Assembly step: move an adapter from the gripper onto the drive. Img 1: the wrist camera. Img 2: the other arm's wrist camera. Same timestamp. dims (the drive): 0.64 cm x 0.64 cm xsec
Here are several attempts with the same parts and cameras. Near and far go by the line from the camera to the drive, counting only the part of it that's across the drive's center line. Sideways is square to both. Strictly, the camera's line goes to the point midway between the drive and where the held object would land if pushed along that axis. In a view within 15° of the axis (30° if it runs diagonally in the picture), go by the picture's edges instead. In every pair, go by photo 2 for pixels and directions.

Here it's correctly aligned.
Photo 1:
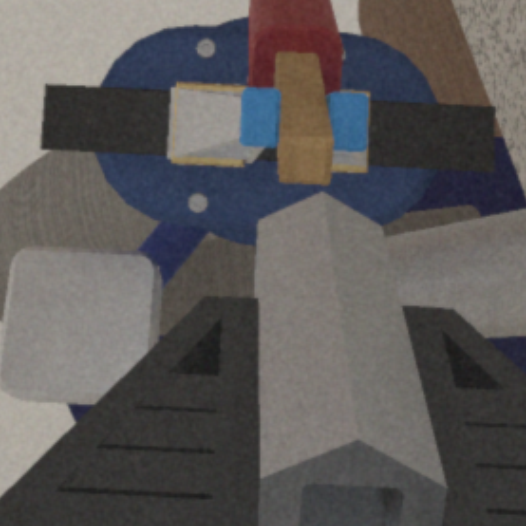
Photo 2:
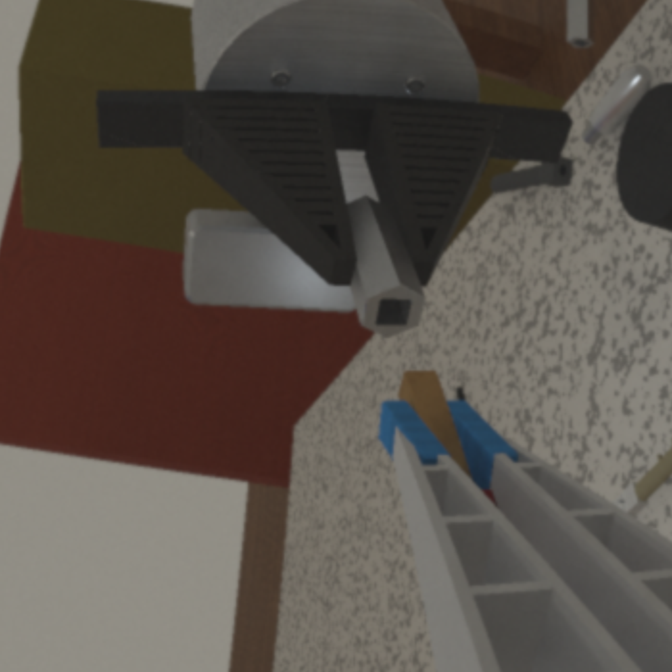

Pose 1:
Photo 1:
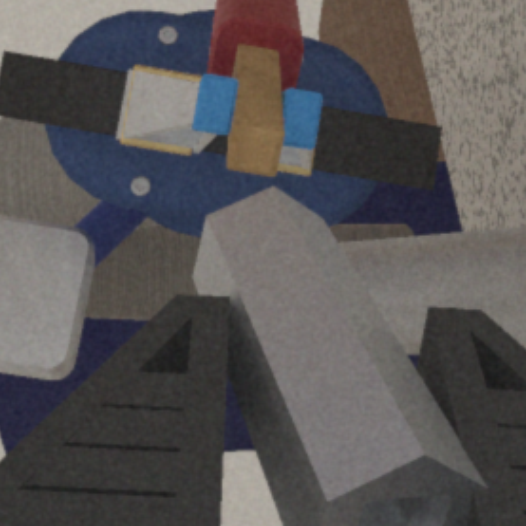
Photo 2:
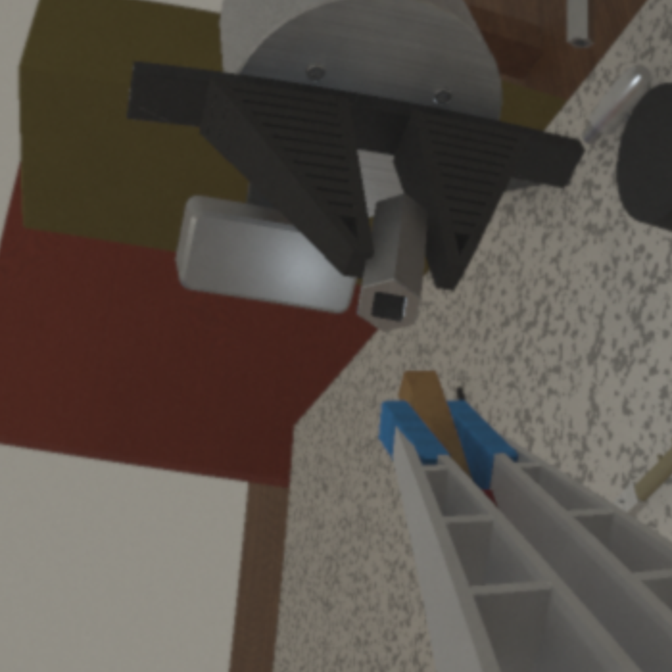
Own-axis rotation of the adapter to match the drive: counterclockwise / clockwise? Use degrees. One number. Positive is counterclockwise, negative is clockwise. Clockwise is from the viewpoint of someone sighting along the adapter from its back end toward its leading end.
1
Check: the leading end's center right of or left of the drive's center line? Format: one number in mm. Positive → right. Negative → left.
-0.6
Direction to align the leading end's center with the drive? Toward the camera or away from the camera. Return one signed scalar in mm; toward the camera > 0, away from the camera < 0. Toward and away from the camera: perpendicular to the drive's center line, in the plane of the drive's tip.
1.1
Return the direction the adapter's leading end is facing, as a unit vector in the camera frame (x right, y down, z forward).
[-0.28, 0.68, -0.67]
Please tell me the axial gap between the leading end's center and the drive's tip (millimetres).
23.3

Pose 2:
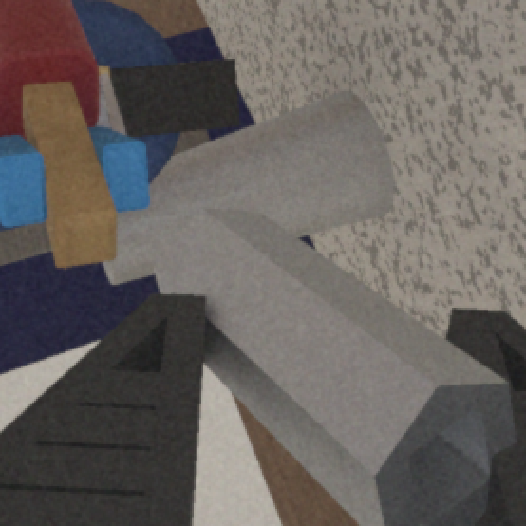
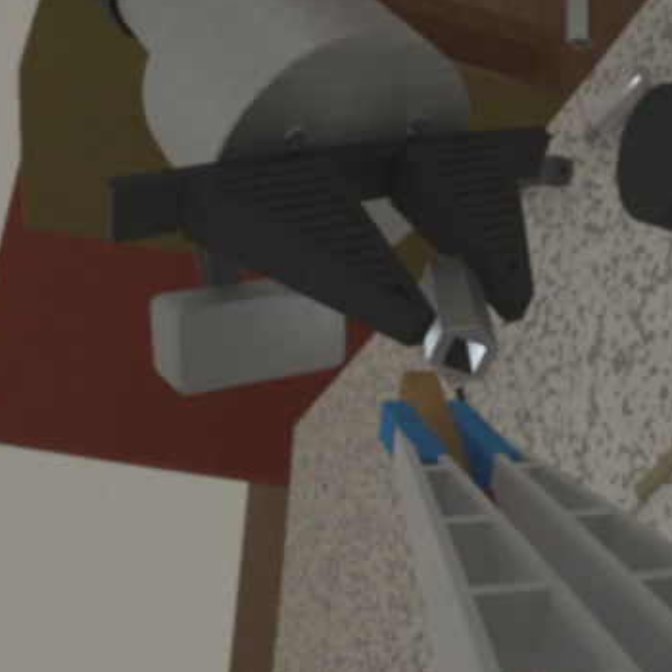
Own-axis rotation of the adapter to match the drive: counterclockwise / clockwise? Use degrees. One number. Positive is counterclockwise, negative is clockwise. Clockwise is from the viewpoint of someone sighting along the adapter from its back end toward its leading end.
-12
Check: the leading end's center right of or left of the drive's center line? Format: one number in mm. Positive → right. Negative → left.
10.0
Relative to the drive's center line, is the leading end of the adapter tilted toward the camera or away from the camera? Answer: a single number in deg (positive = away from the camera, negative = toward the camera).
-15
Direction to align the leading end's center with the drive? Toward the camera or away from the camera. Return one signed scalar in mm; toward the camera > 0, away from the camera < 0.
5.5
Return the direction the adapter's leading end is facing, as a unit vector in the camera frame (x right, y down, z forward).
[-0.21, 0.53, -0.82]
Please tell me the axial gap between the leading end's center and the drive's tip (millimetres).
7.0

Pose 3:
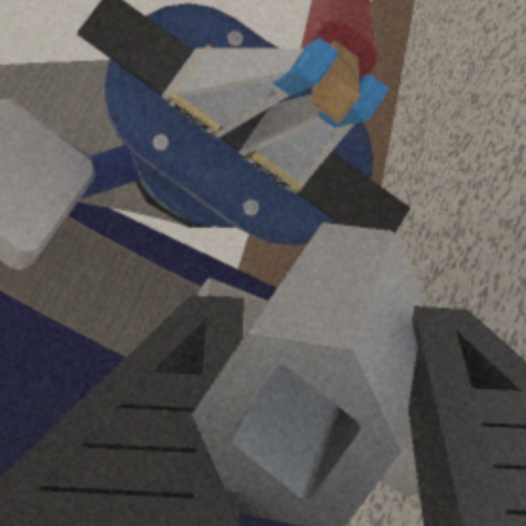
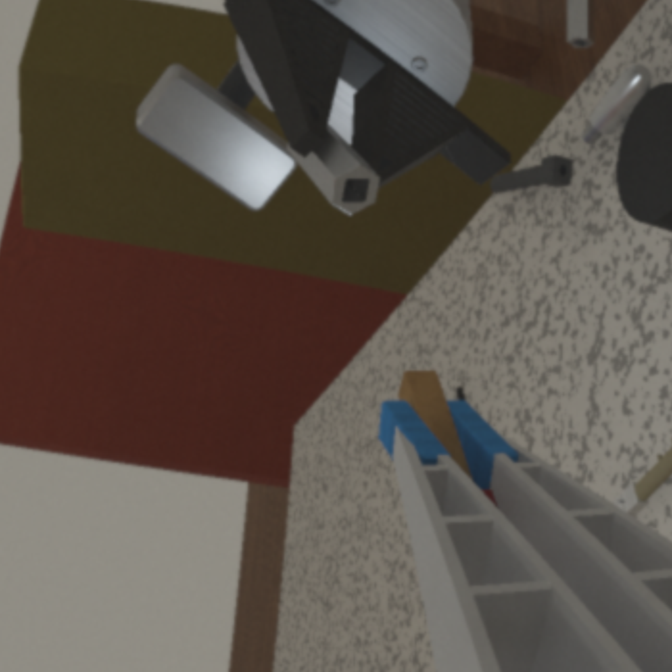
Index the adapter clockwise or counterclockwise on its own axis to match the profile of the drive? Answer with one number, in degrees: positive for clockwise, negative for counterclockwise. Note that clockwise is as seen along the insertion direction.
3
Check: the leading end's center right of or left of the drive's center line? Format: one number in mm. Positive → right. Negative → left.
1.2
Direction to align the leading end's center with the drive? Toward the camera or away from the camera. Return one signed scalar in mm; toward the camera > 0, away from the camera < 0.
2.7
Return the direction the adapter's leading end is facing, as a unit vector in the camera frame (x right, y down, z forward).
[0.20, 0.63, -0.75]
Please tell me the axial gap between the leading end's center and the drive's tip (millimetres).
71.1
